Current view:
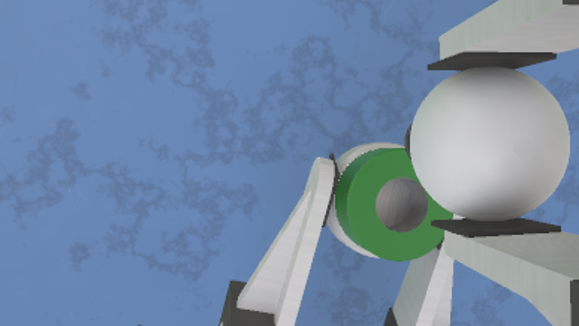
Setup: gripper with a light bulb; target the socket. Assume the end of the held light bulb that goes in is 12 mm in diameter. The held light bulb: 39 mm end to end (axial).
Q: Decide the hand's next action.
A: Swing the light bulb's back end 2.0° away from the viewer, pivoting on its leading end. Shift the light bulb 14.4 mm toward the bottom of the picture and 3.6 mm away from the viewer. Then push it straight in.
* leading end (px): (432, 141)
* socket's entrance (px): (402, 204)
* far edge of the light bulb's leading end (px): (458, 144)
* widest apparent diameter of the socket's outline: 55 px
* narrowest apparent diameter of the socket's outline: 52 px
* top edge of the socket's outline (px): (405, 177)
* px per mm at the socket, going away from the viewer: 4.0
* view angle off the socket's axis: 19.4°
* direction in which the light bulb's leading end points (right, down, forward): [-0.19, -0.01, 0.98]
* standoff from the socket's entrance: 24.2 mm
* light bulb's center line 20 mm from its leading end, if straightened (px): (475, 139)
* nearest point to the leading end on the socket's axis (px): (441, 214)
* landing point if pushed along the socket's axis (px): (394, 142)
